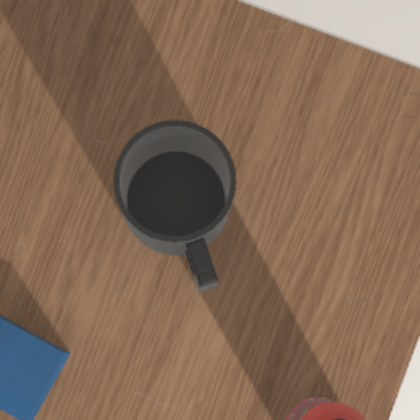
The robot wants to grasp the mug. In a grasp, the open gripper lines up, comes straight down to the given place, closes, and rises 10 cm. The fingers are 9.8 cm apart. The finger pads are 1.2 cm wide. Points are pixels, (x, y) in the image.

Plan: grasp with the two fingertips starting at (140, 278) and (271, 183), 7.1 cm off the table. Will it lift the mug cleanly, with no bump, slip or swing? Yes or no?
Yes
